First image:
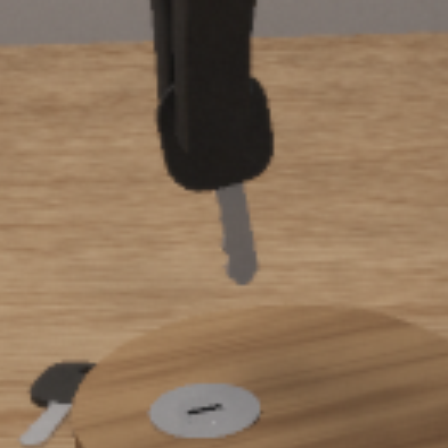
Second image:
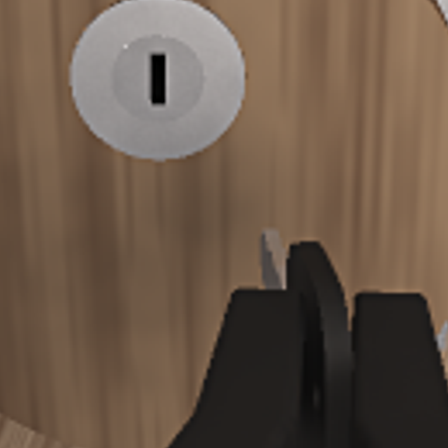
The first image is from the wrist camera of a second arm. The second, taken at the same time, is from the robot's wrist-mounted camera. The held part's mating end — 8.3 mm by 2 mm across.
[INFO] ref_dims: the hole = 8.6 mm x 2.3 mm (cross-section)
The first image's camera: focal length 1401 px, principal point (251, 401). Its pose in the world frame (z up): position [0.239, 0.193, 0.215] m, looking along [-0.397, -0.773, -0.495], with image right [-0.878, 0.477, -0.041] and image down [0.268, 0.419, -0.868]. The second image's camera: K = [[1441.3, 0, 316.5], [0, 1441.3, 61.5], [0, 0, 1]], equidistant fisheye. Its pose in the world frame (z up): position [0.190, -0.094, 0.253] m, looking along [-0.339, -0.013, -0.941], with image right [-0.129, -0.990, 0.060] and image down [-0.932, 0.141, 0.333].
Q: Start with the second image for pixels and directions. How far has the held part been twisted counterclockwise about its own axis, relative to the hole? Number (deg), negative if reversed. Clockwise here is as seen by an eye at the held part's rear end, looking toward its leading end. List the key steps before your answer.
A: Across its leading end, its midline runs from (259, 247) to (273, 246)
Matched to the hole, that would run from (259, 247) to (273, 246)
So it's rolled about 0°
Final answer: 0

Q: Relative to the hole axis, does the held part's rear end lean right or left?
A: right

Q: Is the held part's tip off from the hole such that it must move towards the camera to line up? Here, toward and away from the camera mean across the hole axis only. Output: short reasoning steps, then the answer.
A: The second image: leading end at (266, 247), hole at (157, 79)
The first image: leading end at (243, 283), hole at (204, 409)
Let g be the gap along the axis, d the offset away from the second image's camera, and s the offset to the right in the second image
s ≈ 16.6 mm
In the second image it looks 21.7 mm out along the axis: 0.35 g + 0.93 d - 0.1 s = 21.7
In the first image it looks 30.5 mm out along the axis: 0.87 g + 0.13 d + 0.48 s = 30.5
Solving: g = 23.5 mm, d = 16.3 mm
Final answer: yes

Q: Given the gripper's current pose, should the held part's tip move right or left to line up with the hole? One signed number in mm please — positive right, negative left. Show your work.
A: Leading end at (266, 247), hole at (157, 79)
Gap along the axis ≈ 23.5 mm
Pushed straight in, it lands at (262, 179)
Its miss has a component of 107.1 px right
Scale that way ≈ 6.47 px/mm
Offset = 107.1 / 6.47 = 16.6 mm
Final answer: -16.6

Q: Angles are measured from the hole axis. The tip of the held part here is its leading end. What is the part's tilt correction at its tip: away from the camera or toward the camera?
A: The tip needs 5° toward the camera.
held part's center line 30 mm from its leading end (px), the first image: (222, 166)
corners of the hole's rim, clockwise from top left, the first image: (186, 411), (220, 403), (223, 408), (189, 415)
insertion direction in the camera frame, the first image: [0.04, 0.87, 0.50]
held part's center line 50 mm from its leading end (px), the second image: (335, 411)
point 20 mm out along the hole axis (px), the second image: (151, 128)
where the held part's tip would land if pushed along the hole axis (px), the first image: (247, 367)

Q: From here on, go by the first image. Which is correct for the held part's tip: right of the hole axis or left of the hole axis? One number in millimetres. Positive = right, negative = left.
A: 11.2
